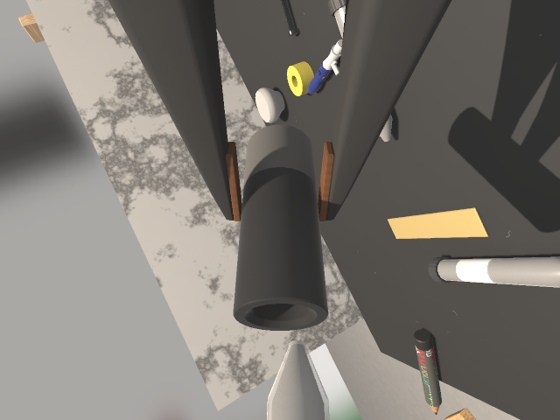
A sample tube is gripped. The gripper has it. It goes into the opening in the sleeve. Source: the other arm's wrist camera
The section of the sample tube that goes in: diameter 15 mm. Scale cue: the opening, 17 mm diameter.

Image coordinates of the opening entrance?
(280, 317)
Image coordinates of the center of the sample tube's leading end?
(297, 342)
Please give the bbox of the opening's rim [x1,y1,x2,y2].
[250, 306, 310, 326]
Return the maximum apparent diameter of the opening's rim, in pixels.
60 px
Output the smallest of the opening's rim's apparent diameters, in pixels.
20 px
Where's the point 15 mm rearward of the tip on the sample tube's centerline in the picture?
(297, 406)
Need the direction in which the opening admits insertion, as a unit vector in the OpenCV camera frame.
[-0.01, -0.80, 0.60]
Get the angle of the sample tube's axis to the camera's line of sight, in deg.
75 deg
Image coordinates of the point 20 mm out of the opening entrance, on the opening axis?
(281, 399)
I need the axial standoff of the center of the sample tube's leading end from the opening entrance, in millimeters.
6.3 mm
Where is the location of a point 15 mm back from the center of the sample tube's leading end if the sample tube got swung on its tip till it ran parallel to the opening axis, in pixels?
(299, 406)
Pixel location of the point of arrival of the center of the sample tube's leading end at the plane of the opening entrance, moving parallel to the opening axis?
(296, 319)
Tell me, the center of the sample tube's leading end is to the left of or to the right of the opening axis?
Right
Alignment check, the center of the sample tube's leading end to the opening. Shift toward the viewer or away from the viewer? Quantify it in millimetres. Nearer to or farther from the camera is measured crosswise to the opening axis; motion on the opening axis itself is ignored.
Toward, 2.1 mm
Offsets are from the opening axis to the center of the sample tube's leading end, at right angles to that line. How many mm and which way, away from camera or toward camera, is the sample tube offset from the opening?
2.1 mm away from the camera.
